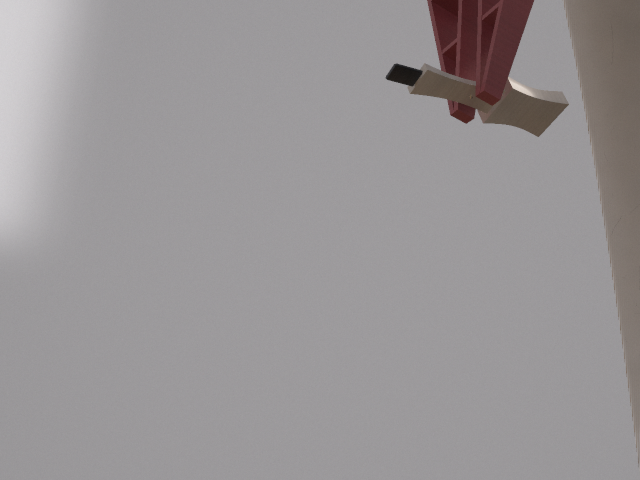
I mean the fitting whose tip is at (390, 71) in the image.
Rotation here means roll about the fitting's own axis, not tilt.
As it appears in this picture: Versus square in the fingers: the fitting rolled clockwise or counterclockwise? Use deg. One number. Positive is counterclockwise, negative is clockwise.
+17
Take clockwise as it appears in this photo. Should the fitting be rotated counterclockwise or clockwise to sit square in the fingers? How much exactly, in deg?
clockwise, 17 deg
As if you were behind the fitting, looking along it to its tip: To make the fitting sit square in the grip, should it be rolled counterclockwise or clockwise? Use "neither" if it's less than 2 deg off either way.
counterclockwise
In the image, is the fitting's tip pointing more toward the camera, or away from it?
toward
